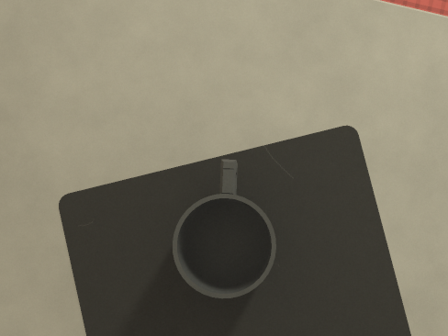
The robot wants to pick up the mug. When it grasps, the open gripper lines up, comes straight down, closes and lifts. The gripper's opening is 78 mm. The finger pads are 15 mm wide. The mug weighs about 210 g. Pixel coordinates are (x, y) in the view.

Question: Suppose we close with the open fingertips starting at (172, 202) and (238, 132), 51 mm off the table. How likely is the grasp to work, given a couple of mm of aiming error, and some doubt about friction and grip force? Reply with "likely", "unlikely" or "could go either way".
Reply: unlikely
